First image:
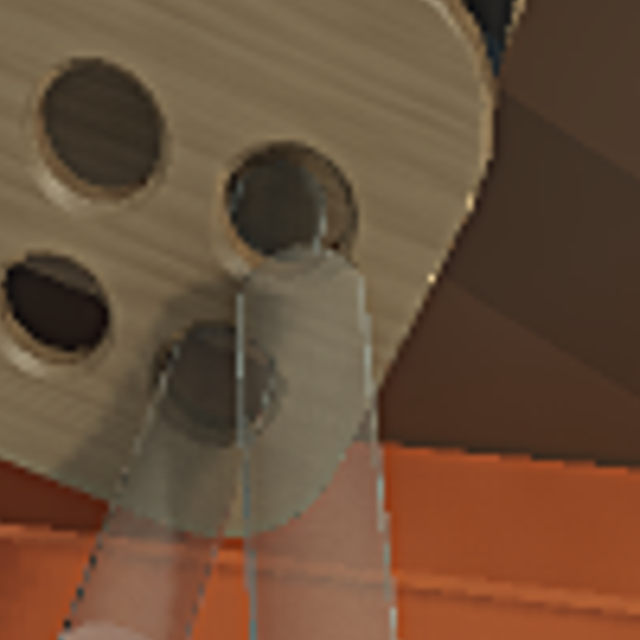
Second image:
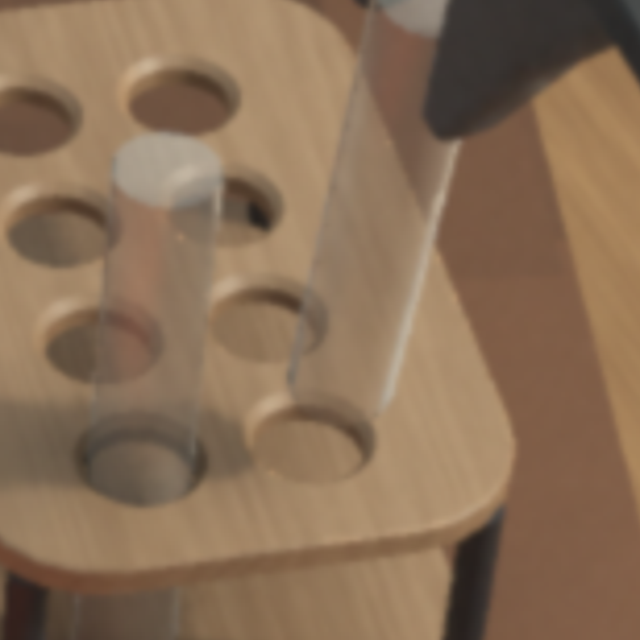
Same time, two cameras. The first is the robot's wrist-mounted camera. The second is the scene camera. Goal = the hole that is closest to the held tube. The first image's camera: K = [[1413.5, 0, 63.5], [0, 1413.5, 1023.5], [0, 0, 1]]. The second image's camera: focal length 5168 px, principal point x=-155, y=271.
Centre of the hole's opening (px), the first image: x=280, y=221
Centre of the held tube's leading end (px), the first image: x=298, y=297
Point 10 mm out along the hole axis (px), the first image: x=260, y=279
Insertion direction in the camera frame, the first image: [0.27, -0.83, 0.49]
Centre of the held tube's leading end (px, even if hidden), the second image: x=339, y=383
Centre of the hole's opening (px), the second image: x=309, y=436
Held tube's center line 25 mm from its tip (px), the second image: x=366, y=272
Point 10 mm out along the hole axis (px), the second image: x=317, y=374
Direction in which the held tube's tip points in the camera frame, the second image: [-0.03, 0.50, 0.86]
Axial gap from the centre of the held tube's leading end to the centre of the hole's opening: 12.3 mm
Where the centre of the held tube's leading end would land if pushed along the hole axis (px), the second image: x=329, y=459
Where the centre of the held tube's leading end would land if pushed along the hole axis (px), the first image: x=322, y=225
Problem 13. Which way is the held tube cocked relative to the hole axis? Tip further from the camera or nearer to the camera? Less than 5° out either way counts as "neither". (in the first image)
neither
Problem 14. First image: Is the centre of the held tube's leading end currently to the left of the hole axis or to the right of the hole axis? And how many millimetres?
4.1 mm right
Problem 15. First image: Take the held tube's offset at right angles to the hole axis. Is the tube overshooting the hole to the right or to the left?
right
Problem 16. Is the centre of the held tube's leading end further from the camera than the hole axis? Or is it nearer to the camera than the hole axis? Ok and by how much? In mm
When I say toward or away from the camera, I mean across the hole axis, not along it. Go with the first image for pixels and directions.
1.1 mm nearer
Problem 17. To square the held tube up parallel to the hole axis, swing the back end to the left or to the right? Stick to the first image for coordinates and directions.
Left
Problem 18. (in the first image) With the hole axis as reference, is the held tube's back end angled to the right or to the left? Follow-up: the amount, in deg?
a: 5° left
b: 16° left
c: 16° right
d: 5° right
c
